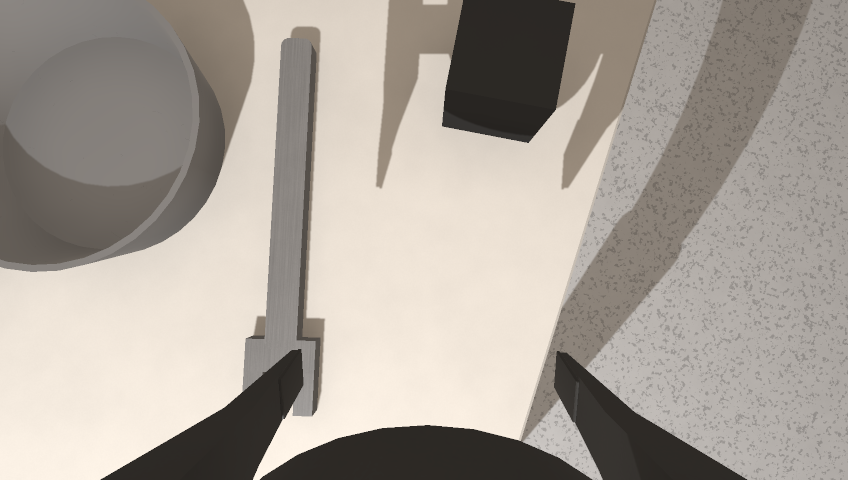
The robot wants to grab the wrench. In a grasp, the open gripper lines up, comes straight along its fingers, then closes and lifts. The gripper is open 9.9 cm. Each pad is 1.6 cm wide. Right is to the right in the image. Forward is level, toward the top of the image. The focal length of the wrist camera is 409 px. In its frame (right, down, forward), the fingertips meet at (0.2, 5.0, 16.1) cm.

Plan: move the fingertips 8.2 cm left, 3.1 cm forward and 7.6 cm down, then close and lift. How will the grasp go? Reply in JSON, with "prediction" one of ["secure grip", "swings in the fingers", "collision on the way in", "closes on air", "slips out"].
{"prediction": "secure grip"}

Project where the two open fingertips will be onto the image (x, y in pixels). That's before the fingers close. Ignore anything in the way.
(205, 279) and (373, 280)
